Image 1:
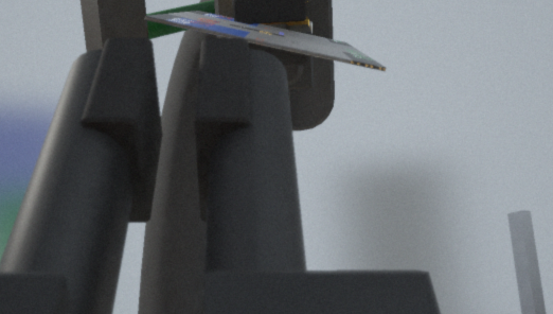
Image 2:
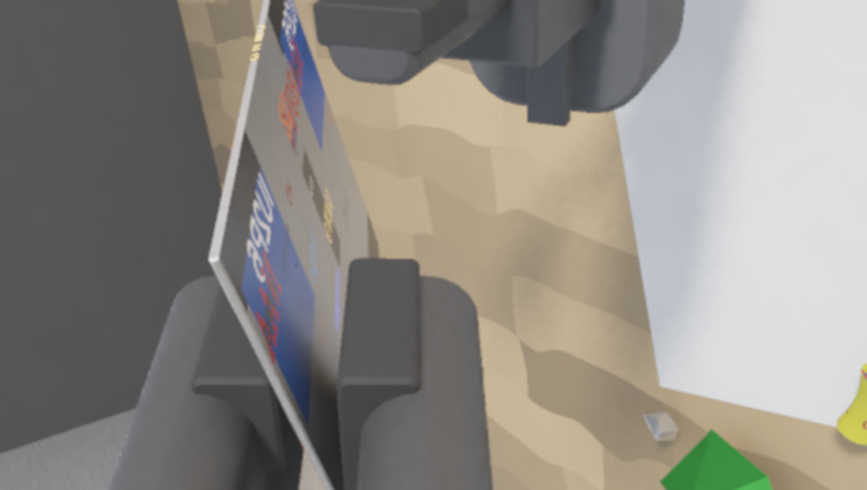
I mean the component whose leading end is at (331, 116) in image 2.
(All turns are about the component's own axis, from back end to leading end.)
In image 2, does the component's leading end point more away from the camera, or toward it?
Away
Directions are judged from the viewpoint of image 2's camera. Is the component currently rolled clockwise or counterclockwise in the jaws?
Counterclockwise
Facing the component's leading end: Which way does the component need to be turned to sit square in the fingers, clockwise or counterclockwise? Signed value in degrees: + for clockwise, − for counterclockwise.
-15
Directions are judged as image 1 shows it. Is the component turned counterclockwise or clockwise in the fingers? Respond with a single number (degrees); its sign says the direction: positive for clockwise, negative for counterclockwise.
+15
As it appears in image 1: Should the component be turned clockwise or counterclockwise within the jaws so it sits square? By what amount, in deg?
Counterclockwise, 15 degrees
